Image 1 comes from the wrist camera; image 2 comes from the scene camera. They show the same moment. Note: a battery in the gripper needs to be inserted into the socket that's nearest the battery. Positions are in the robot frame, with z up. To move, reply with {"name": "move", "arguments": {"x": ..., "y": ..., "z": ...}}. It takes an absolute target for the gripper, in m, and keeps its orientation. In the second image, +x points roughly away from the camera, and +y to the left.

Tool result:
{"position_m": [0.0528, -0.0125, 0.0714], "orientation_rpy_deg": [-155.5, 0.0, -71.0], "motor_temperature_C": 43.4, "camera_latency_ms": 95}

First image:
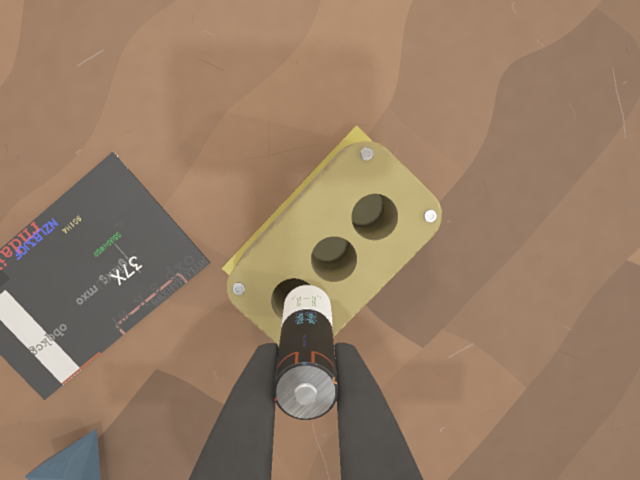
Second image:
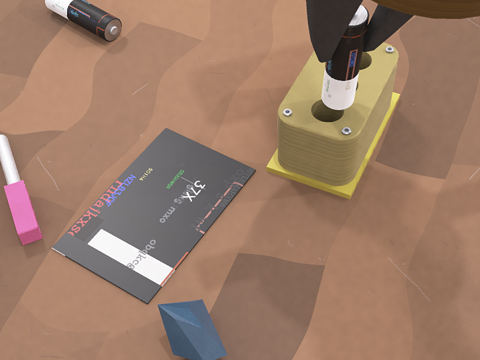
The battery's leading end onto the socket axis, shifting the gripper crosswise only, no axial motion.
{"name": "move", "arguments": {"x": 0.0516, "y": -0.0084, "z": 0.0714}}
